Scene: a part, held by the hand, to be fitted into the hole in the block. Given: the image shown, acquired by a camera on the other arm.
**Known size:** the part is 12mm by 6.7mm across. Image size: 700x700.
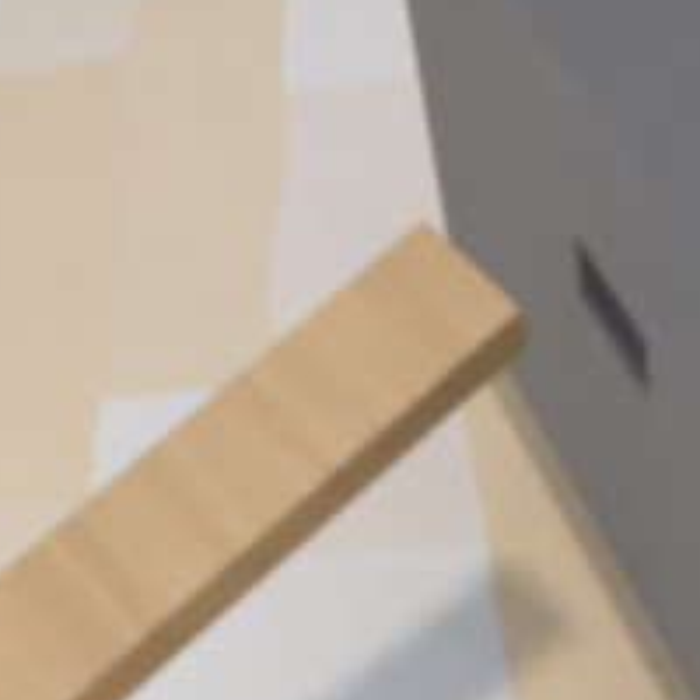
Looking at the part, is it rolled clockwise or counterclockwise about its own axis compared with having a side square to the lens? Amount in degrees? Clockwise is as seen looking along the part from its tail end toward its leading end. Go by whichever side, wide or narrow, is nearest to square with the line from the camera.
Counterclockwise, 26.7°
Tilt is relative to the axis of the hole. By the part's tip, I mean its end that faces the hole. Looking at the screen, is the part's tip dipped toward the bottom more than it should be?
No
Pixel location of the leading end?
(477, 281)
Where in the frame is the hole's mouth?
(611, 318)
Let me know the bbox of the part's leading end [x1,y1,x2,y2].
[423, 218, 530, 344]
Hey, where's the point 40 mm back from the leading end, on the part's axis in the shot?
(86, 617)
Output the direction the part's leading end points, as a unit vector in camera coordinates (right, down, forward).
[0.73, -0.64, 0.25]
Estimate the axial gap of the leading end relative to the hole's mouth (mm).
9 mm
